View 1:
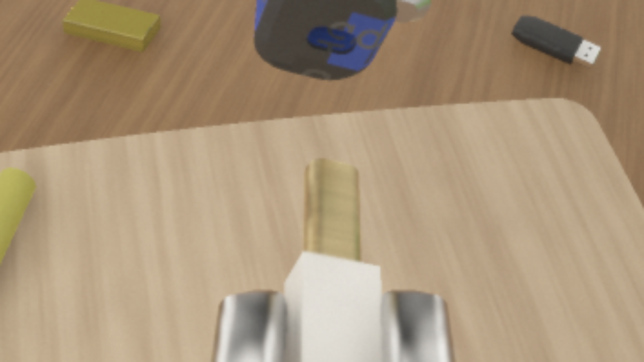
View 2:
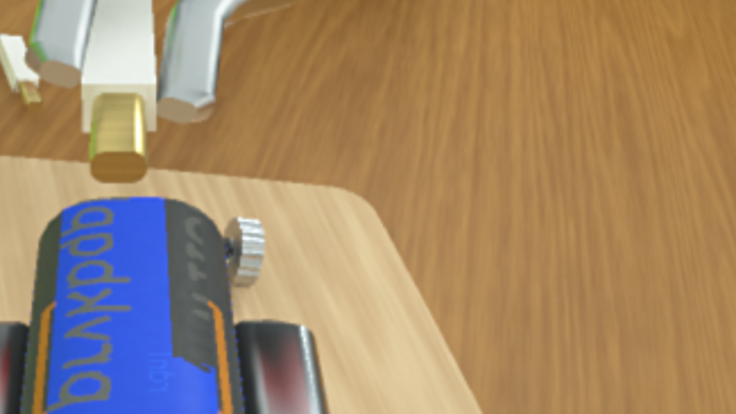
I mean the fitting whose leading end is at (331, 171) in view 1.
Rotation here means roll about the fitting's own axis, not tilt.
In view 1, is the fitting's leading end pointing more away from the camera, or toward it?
Away
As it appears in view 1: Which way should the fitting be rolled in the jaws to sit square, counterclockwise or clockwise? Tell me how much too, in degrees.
20° counterclockwise
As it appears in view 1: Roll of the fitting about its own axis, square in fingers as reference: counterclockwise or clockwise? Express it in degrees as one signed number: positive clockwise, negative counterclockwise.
20
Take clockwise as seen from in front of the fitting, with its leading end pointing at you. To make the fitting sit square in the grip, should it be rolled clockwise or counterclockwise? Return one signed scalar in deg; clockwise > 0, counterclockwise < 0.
20
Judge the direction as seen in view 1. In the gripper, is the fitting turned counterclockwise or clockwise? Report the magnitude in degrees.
20° clockwise
